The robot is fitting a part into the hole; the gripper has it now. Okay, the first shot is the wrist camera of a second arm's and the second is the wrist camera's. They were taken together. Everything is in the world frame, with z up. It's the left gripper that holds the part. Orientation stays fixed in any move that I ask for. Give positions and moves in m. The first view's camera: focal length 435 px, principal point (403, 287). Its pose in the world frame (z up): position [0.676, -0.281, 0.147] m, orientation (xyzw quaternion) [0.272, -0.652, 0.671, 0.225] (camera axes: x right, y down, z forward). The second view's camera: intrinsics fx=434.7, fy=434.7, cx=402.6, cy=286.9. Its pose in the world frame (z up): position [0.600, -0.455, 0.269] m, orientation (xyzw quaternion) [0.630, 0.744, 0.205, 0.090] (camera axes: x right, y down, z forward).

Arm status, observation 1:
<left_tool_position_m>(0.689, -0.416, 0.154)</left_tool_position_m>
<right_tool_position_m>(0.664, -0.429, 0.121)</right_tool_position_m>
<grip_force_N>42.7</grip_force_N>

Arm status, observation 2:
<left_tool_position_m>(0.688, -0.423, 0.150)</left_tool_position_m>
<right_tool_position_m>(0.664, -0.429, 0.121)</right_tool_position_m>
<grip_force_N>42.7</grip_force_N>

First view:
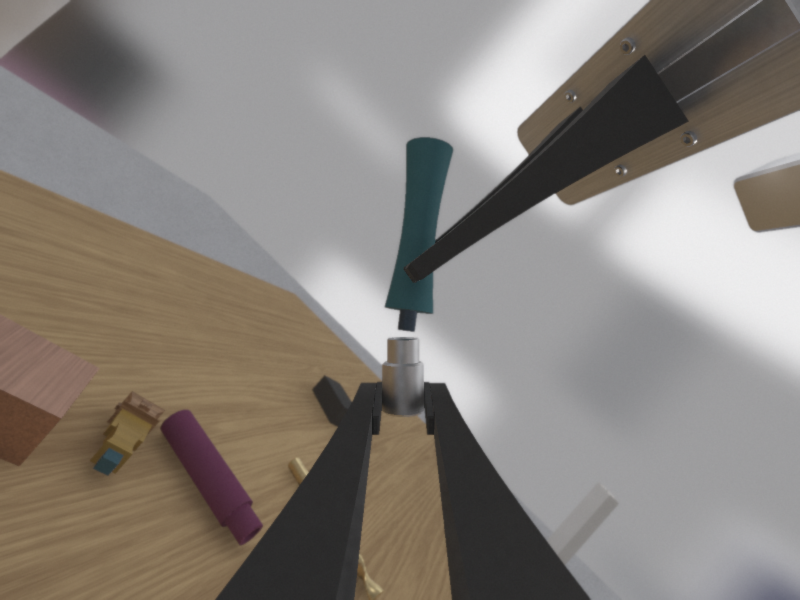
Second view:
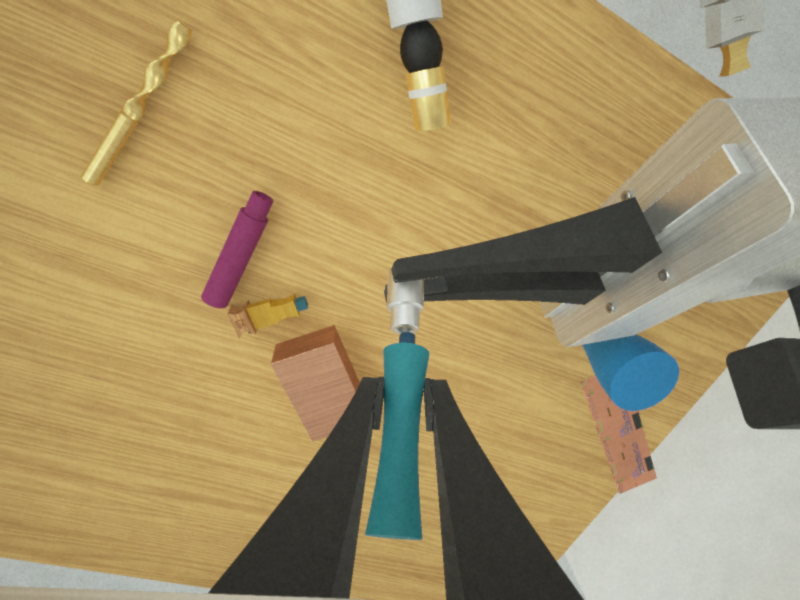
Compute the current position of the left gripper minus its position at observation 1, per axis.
(-0.001, -0.007, -0.004)
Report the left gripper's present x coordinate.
0.688
